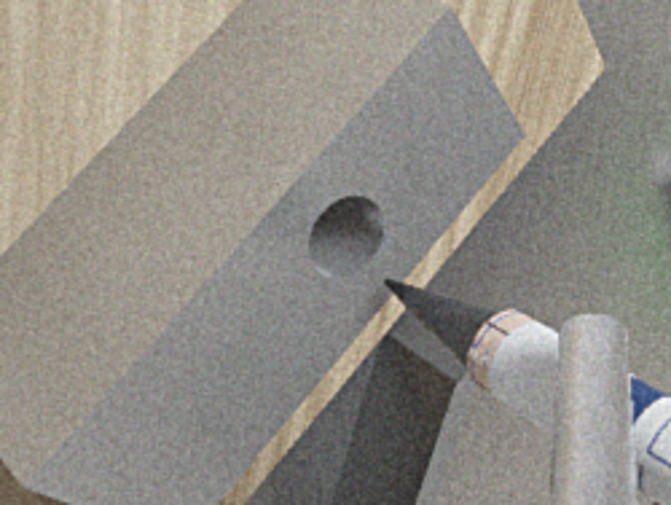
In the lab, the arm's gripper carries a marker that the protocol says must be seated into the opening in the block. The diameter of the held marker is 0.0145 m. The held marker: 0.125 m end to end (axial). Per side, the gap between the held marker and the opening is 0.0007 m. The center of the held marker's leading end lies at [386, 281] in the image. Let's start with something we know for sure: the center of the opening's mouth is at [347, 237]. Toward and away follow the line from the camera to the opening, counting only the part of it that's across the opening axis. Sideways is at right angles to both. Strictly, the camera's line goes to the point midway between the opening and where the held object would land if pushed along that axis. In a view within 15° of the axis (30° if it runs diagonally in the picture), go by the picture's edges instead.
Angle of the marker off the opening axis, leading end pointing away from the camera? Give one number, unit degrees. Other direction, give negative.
3

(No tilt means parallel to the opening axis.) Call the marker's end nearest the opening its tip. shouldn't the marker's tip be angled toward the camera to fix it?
yes

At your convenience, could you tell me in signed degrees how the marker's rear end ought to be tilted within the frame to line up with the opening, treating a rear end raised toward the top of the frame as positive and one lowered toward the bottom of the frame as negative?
-2°

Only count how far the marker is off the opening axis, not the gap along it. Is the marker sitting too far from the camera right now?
Yes

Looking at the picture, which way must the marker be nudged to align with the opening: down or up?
Up

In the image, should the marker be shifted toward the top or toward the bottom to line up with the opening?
Toward the top

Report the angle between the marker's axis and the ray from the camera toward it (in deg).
43 deg

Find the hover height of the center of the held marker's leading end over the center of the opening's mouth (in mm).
1.9 mm

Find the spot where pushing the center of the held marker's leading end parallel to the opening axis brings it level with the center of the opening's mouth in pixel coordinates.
[380, 277]
